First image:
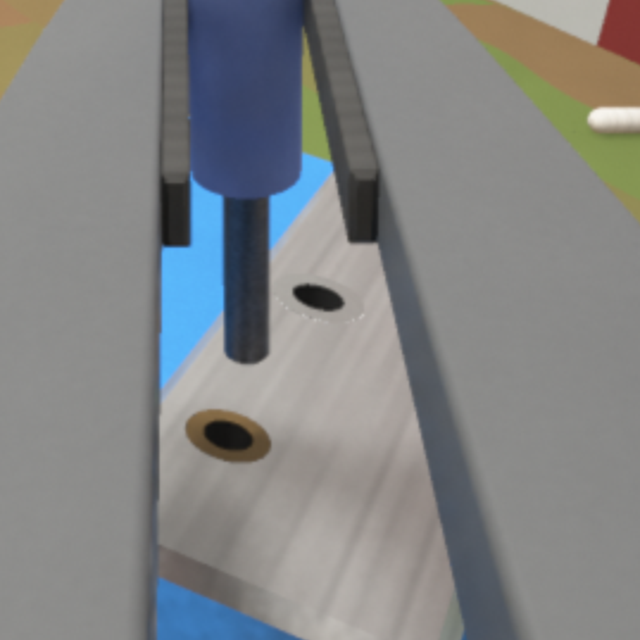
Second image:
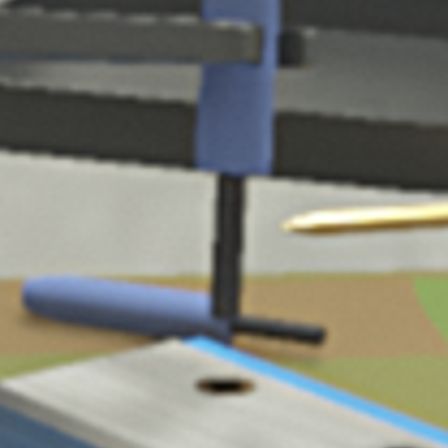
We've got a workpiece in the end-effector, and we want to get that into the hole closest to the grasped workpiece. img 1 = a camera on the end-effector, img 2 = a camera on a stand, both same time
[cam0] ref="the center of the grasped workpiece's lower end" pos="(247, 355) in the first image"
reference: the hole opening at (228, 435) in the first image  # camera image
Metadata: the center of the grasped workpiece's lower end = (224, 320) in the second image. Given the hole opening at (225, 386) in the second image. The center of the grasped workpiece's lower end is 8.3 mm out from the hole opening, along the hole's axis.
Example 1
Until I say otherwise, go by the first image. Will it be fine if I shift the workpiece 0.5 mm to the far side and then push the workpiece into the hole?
Not yet. Tilt the workpiece's rear end 11° right and 7° to the far side, pivoting on its bottom. Then make that move, and guide it straight in.
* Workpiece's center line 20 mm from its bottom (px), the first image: (246, 148)
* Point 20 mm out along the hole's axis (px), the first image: (275, 230)
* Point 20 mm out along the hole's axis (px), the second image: (231, 228)
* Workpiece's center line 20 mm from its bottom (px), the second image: (233, 156)
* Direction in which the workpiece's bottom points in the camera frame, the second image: [-0.05, 1.00, 0.02]
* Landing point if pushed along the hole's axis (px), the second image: (221, 385)
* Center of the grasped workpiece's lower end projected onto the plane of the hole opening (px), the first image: (227, 439)
